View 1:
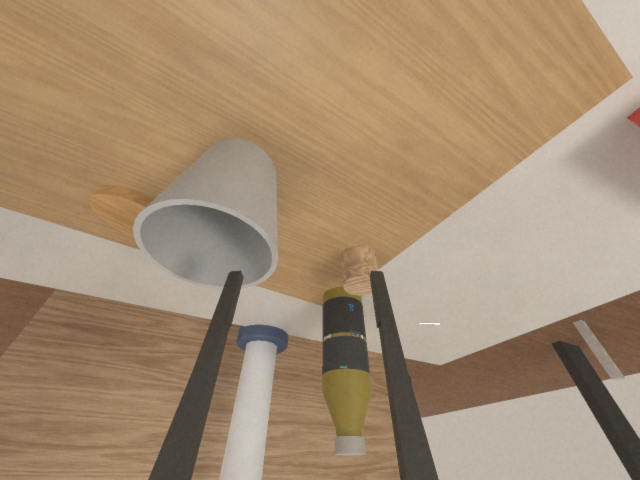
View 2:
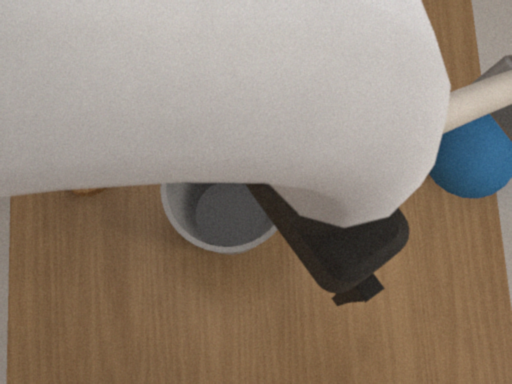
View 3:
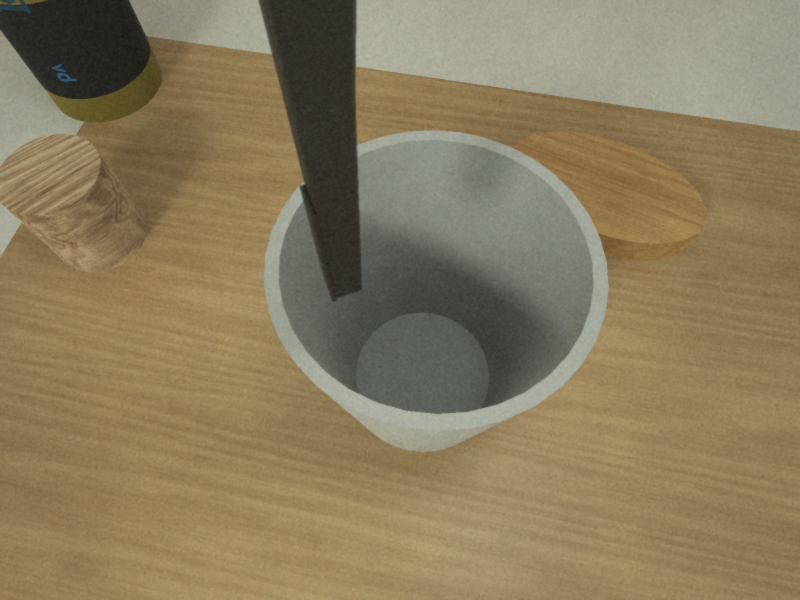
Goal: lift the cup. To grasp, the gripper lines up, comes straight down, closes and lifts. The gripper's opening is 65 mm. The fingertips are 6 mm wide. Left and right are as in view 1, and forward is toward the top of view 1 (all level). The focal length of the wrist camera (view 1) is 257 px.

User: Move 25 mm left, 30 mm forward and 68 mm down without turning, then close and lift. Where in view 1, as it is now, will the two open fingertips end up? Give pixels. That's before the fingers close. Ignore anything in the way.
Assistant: (215, 152) and (322, 151)

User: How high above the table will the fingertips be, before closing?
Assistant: 44 mm

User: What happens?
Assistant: A finger hits the cup on the way in.

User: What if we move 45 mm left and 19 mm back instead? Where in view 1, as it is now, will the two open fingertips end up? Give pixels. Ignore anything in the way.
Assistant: (171, 292) and (285, 292)

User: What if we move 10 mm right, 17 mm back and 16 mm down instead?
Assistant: (271, 268) and (380, 268)

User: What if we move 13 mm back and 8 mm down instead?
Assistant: (250, 274) and (365, 274)

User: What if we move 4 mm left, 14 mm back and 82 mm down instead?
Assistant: (265, 196) and (349, 196)
